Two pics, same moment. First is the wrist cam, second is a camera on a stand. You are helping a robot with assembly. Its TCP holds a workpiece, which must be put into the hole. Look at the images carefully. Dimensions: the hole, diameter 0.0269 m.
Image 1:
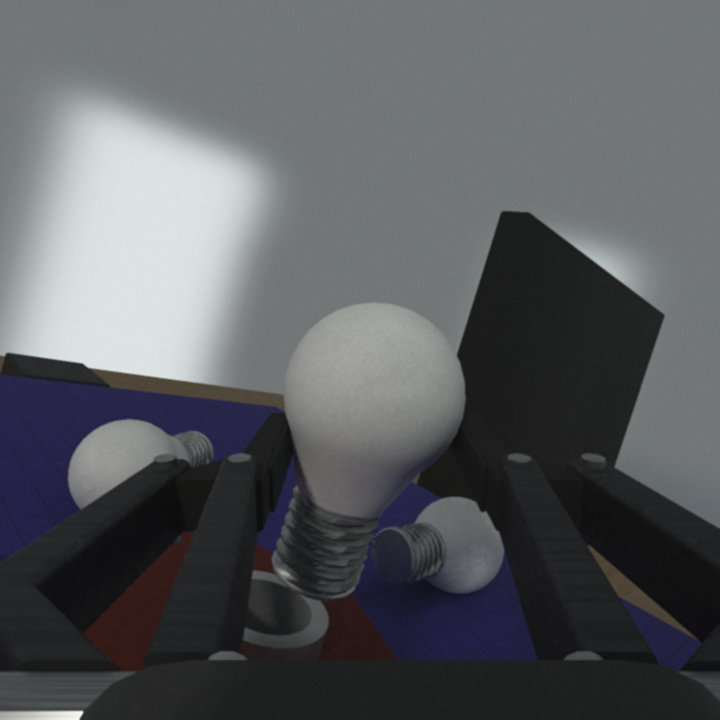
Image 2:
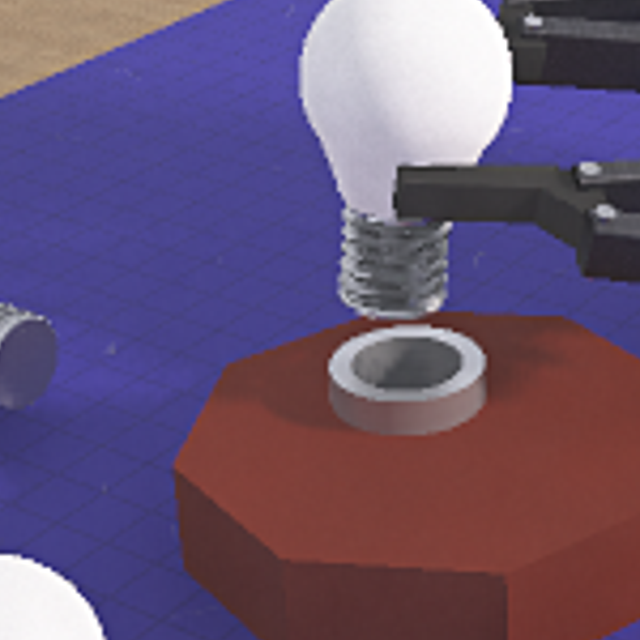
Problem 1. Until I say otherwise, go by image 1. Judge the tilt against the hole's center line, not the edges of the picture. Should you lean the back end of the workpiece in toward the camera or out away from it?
away
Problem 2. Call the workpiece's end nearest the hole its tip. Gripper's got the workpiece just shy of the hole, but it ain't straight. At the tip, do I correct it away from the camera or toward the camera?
Toward
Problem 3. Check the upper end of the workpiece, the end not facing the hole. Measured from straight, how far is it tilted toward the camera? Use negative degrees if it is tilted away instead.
6°
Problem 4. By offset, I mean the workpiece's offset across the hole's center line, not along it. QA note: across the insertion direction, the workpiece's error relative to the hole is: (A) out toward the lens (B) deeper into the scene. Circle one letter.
B
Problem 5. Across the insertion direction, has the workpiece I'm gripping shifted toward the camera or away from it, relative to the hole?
It has shifted away from the camera.
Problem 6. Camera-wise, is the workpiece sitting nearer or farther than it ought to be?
farther
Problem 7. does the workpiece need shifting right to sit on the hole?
no
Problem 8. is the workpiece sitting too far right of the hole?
yes
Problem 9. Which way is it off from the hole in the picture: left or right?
Right
